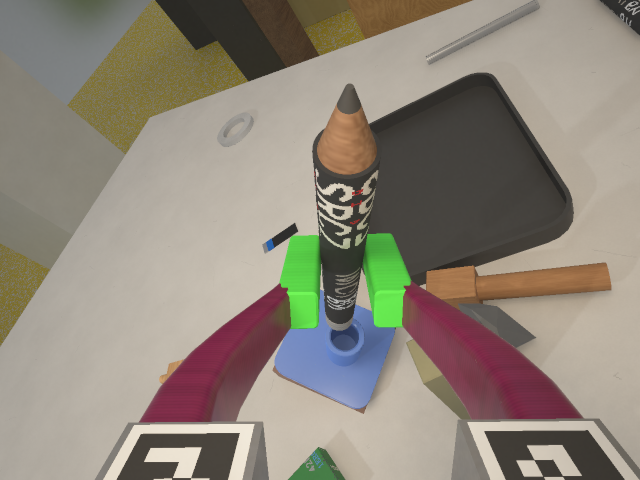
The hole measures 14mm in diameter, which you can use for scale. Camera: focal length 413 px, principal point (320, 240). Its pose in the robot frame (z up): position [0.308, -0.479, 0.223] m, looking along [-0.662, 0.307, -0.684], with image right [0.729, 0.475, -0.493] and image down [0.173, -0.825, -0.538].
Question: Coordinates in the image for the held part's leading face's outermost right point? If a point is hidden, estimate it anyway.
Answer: (350, 317)

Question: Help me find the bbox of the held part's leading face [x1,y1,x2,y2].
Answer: [327, 306, 350, 329]

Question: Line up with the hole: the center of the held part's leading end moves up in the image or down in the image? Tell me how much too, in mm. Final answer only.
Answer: down, 7.3 mm

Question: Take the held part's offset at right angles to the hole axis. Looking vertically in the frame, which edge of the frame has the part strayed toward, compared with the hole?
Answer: The top edge

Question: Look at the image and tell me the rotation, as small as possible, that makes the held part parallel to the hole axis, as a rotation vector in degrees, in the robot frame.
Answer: [0, 0, 0]

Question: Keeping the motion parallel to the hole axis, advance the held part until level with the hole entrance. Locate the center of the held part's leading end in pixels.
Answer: (339, 321)

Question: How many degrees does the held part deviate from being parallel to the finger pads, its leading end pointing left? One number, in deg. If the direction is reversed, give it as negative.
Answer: 0

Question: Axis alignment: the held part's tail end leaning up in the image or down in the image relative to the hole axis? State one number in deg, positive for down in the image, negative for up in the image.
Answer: 0

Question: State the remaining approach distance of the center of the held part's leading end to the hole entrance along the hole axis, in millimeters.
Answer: Can't tell exactly when looking along the axis: roughly 0 to 21 mm. A look from the side would help.

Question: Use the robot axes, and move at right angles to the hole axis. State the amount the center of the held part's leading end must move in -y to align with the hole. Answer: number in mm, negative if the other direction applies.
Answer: 5.1

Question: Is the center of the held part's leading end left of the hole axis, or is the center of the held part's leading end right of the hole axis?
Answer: left

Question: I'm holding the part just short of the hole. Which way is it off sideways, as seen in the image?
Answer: Left.

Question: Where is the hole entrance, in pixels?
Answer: (344, 335)

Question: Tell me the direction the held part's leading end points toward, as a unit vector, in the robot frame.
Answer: [-0.51, -0.04, -0.86]

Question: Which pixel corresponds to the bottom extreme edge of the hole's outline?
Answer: (345, 350)

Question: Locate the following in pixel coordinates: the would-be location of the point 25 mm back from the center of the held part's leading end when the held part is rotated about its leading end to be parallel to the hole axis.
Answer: (339, 303)

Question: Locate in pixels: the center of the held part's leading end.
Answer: (339, 317)

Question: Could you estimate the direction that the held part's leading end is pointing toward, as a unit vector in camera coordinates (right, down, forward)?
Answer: [0.03, 0.41, 0.91]

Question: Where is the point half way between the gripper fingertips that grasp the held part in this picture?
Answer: (341, 248)

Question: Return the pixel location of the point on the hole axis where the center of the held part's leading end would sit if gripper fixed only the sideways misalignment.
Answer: (345, 332)

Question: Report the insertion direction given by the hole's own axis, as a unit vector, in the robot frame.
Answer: [-0.51, -0.04, -0.86]

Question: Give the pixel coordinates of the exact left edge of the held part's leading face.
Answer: (327, 317)

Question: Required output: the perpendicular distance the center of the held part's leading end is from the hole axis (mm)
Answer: 7.8 mm
